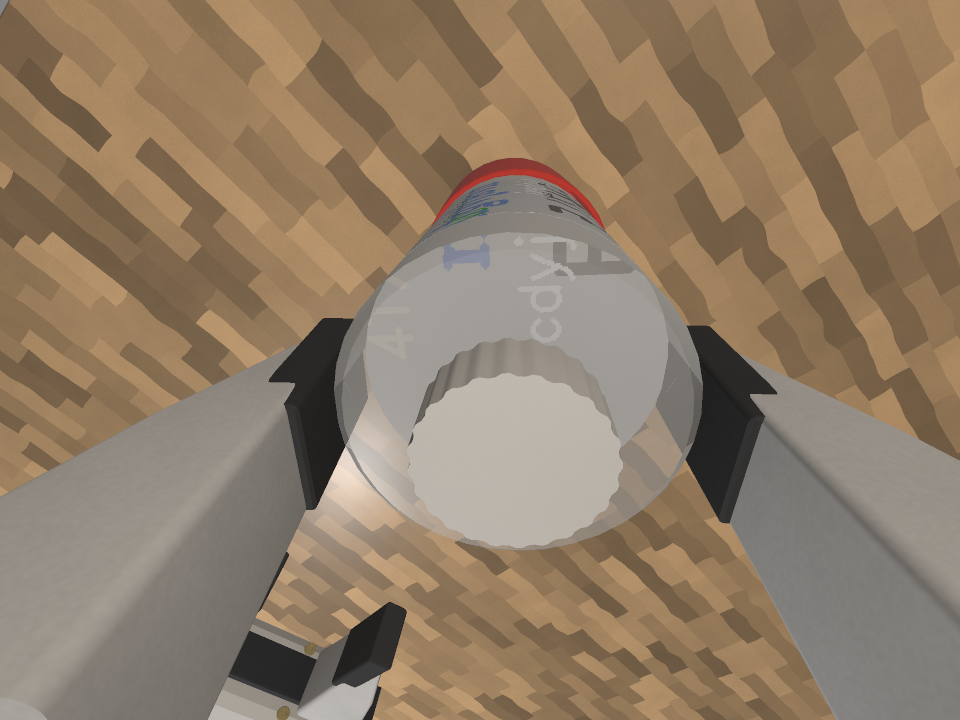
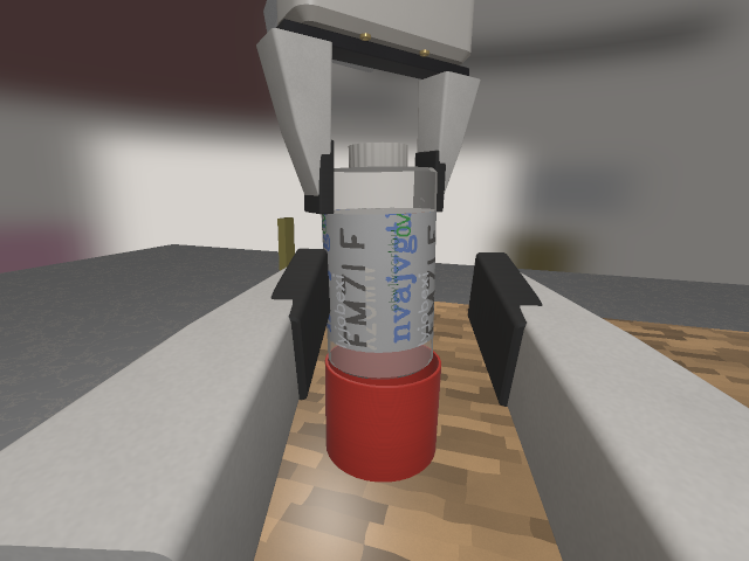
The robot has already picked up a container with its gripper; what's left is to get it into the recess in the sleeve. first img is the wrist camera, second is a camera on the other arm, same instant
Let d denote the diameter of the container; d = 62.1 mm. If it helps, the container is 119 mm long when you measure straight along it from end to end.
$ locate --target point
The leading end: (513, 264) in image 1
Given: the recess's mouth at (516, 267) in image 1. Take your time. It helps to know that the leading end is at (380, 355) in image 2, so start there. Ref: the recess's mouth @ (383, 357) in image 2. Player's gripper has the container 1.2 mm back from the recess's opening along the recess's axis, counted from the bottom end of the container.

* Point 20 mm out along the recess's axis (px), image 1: (518, 284)
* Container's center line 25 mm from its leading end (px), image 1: (513, 283)
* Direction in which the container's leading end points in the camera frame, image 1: [0.07, -0.43, 0.90]
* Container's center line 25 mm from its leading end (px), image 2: (380, 315)
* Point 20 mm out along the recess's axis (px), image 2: (384, 326)
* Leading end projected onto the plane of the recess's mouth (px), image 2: (380, 357)
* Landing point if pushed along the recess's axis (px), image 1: (513, 263)

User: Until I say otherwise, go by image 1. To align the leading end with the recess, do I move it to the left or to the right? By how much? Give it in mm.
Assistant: 0.6 mm right

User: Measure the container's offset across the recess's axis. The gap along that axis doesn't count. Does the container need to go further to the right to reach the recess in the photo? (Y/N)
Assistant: Y

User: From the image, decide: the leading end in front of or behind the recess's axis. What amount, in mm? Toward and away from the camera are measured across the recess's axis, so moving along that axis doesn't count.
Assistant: 1.7 mm in front

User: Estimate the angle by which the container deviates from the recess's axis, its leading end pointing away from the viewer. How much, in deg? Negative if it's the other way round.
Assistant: 1

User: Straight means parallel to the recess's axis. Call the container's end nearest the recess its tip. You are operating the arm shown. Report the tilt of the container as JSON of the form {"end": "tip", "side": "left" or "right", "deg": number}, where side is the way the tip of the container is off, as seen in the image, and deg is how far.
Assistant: {"end": "tip", "side": "right", "deg": 2}

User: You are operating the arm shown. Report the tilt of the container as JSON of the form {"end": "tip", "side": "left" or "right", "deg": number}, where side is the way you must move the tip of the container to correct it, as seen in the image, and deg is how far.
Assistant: {"end": "tip", "side": "left", "deg": 2}
